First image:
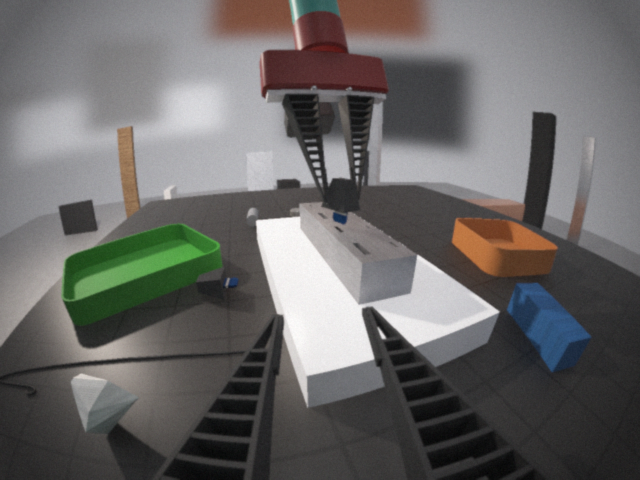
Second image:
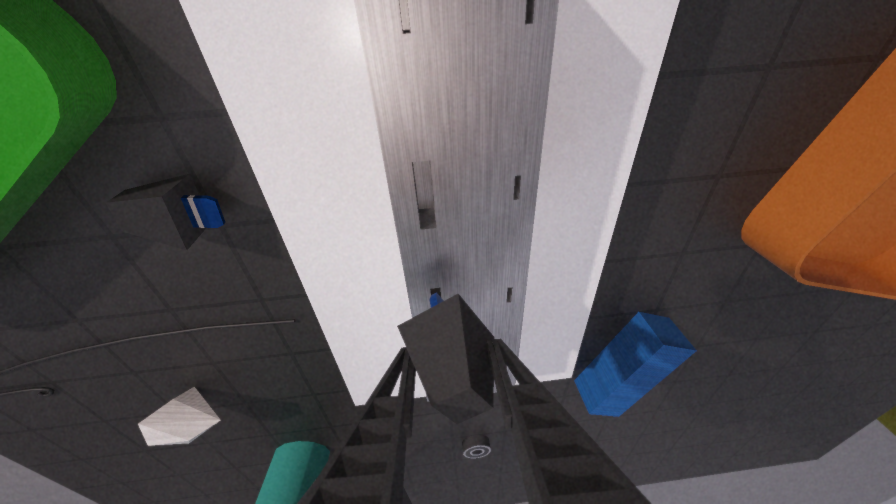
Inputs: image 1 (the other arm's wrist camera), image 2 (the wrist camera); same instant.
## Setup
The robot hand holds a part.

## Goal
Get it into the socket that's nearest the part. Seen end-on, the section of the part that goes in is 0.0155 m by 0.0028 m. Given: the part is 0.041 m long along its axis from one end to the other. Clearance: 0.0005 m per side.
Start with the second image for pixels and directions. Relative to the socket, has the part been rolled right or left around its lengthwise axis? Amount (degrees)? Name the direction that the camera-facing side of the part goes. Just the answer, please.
27° left
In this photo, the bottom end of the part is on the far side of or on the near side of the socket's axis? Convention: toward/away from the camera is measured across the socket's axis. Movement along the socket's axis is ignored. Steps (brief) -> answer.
The second image: tip at (442, 303), socket at (436, 303)
The first image: tip at (339, 222), socket at (338, 229)
Let g be the gap along the axis, d the offset away from the second image's camera, and s the offset to the right in the second image
s ≈ 2.1 mm
In the second image it looks 0.2 mm out along the axis: 0.72 g + 0.7 d - 0.01 s = 0.2
In the first image it looks 6.0 mm out along the axis: 0.95 g - 0.29 d + 0.12 s = 6.0
Solving: g = 4.7 mm, d = -4.5 mm
Final answer: near side
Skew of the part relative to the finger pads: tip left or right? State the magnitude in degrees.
6° left
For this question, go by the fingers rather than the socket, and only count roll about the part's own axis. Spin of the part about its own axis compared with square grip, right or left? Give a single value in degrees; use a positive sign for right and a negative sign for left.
-27
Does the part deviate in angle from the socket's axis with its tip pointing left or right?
left
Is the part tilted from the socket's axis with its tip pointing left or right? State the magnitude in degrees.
3° left
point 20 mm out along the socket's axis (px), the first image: (339, 207)
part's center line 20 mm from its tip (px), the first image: (341, 201)
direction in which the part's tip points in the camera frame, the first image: [-0.06, 0.94, 0.34]
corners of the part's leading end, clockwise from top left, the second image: (431, 295), (436, 292), (453, 311), (448, 313)
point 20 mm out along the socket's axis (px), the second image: (441, 345)
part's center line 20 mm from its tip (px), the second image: (451, 347)
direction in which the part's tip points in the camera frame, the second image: [-0.16, -0.59, 0.79]
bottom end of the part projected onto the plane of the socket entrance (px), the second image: (441, 294)
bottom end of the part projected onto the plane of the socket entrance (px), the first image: (339, 227)
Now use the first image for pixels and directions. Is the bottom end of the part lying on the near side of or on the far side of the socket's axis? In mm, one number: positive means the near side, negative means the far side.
-4.9
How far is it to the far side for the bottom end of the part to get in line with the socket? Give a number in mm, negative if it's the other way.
-4.9
